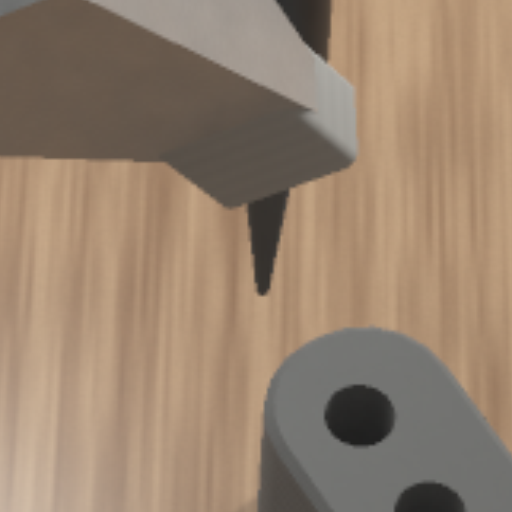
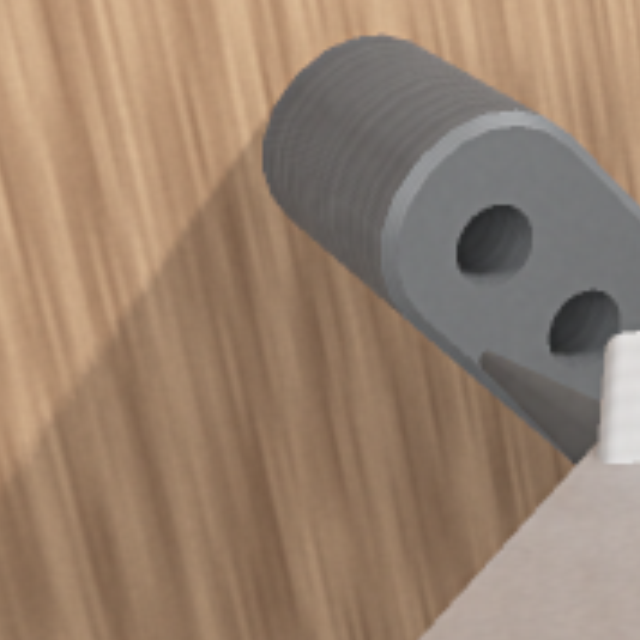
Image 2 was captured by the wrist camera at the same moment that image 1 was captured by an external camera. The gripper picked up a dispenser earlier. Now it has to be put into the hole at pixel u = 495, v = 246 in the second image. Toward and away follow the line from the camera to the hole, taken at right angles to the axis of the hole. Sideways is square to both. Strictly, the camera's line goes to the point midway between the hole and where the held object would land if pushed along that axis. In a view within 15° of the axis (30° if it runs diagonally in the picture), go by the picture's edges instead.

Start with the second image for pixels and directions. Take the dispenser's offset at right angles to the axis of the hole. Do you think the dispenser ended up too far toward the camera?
Yes
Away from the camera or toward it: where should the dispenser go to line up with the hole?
Away from it
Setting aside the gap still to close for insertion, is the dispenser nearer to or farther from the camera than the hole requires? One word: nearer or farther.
nearer
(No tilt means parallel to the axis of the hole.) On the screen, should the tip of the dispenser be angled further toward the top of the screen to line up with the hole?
Yes
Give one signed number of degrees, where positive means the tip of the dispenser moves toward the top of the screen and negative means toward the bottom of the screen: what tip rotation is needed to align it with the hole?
2.4
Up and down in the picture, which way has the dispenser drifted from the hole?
Down
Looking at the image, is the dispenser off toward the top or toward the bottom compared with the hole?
It's off toward the bottom of the image.
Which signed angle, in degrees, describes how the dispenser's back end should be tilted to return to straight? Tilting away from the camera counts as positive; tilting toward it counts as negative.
+3.9°
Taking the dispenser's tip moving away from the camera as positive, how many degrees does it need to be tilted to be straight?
-3.9°
